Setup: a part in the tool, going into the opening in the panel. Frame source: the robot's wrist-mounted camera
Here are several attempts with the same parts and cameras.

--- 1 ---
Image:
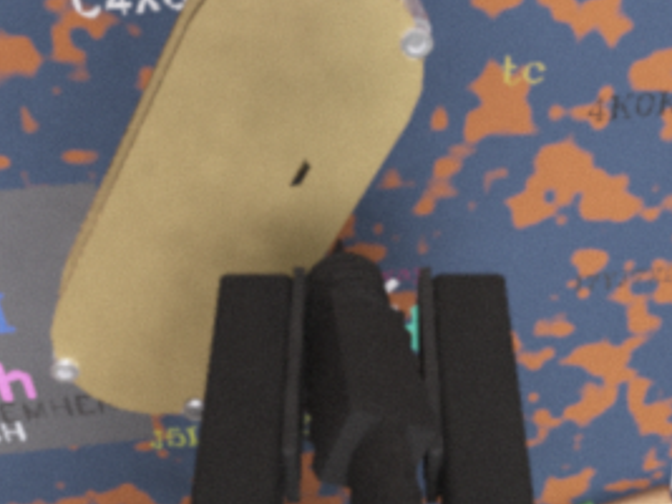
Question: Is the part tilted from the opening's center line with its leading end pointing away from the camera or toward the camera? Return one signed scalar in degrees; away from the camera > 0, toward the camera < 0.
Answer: 9
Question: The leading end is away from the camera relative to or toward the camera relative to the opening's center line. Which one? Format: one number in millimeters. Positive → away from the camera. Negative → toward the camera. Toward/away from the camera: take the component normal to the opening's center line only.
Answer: 0
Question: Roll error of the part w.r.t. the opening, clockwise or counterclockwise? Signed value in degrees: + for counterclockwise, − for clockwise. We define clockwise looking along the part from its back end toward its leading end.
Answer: 5
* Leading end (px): (335, 251)

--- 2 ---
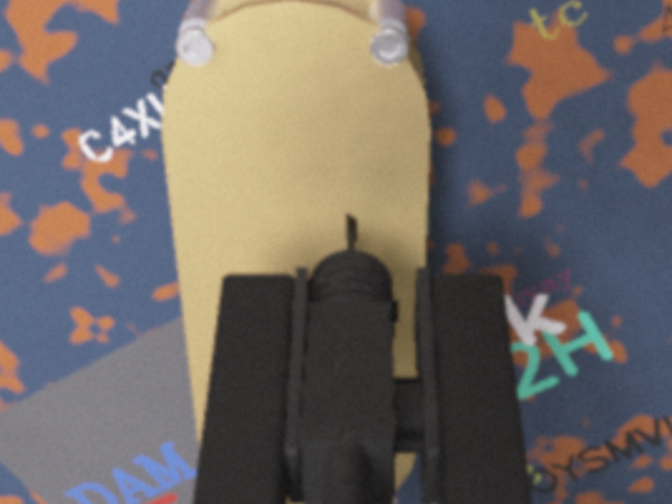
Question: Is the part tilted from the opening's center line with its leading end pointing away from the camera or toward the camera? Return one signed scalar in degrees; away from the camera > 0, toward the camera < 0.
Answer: 0
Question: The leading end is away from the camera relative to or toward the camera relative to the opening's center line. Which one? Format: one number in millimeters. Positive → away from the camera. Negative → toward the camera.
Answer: 0
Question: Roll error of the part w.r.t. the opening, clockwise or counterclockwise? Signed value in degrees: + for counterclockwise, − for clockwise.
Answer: 0
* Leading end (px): (351, 241)

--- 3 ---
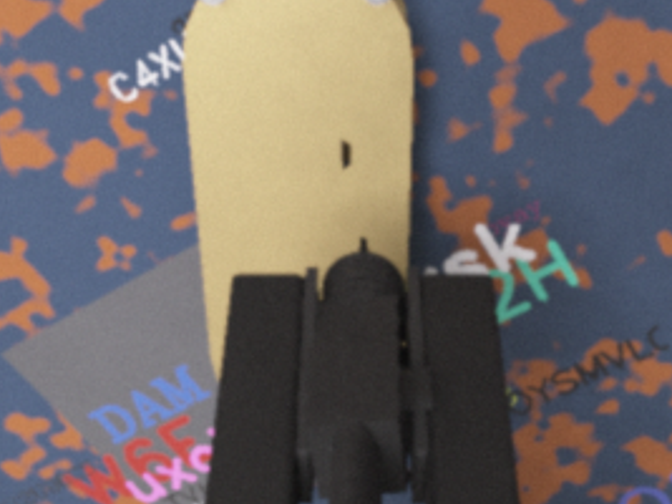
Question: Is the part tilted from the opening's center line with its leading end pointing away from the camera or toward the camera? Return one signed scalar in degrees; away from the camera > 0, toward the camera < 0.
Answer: 3
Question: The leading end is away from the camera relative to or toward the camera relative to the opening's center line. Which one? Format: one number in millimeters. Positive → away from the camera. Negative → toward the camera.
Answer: 1
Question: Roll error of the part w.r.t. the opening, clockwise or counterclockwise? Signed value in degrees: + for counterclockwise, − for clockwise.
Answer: 7
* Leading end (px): (365, 249)

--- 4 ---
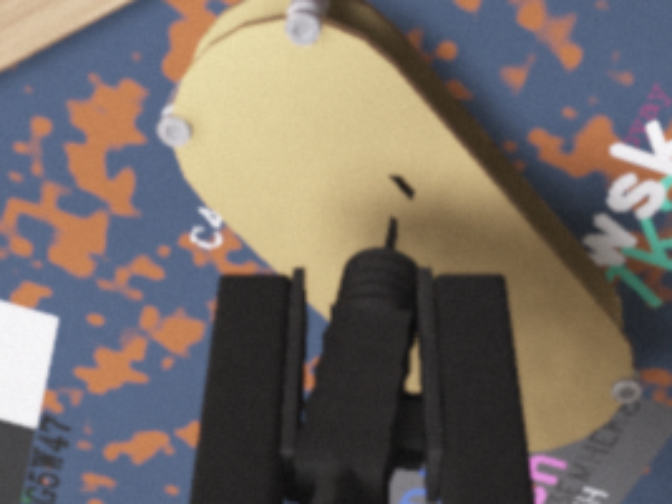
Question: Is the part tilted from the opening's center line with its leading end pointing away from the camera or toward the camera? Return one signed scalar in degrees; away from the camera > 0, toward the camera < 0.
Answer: -4
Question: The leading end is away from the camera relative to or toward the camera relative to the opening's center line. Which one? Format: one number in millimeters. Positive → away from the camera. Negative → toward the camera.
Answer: 1
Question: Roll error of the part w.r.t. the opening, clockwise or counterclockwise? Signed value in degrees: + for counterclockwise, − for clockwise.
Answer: -40
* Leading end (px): (394, 228)

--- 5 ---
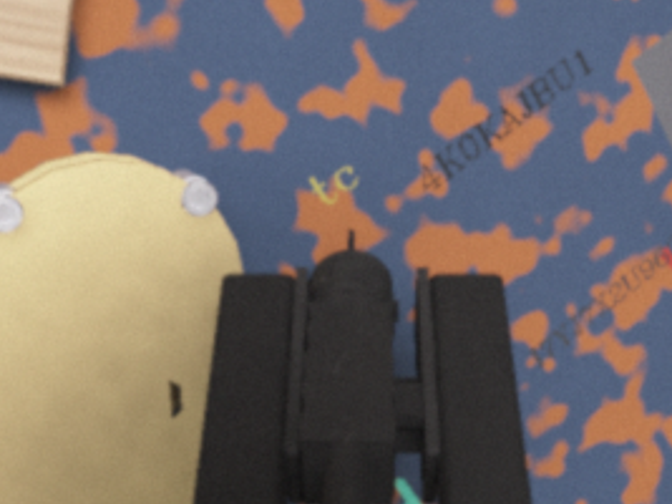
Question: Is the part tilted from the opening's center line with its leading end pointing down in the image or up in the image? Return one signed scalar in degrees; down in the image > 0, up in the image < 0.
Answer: -22
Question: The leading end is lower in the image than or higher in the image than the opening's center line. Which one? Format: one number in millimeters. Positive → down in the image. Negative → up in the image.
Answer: -20
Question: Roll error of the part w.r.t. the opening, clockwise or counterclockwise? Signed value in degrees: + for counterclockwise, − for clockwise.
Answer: 2
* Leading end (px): (351, 241)
